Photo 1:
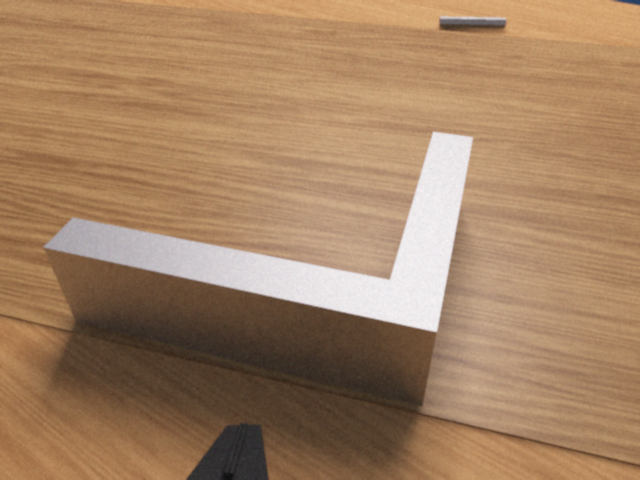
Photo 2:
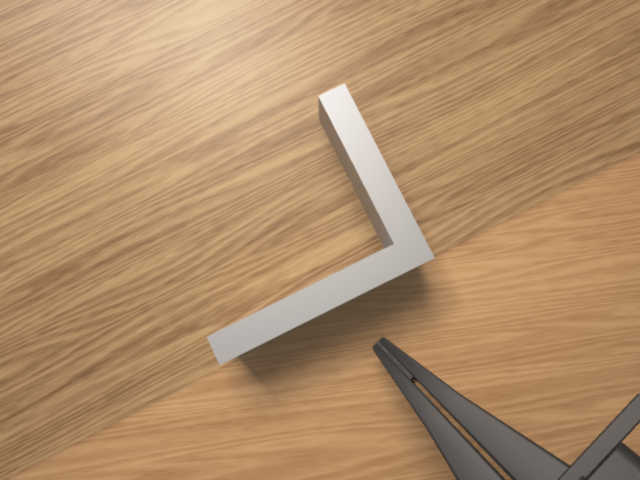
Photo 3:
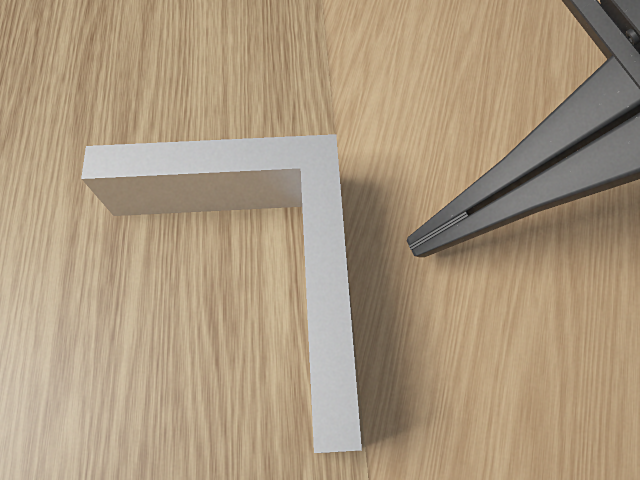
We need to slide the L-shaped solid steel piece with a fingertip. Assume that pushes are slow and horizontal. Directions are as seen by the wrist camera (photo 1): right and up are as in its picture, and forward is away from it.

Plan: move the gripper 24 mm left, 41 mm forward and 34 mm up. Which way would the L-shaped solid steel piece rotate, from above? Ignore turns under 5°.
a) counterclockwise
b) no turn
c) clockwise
c
